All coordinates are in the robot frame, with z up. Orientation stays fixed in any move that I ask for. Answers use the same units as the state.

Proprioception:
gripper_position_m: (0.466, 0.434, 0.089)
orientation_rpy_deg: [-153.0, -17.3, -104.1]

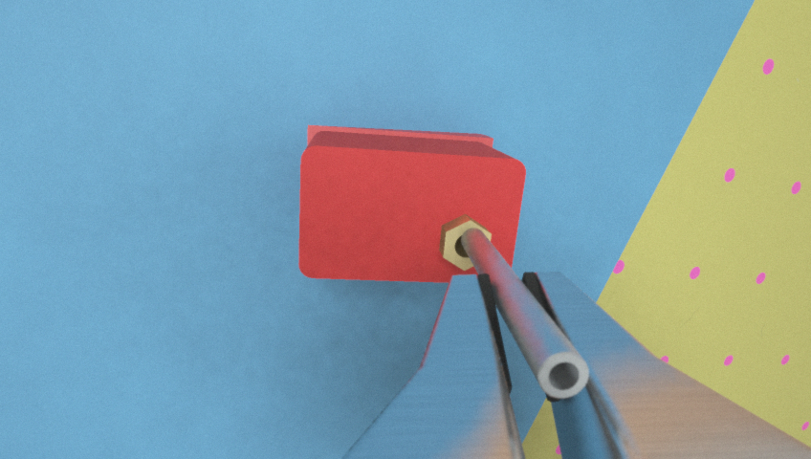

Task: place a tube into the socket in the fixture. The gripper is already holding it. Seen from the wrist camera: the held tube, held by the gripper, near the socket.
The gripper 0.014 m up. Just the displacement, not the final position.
(0.000, 0.000, 0.014)
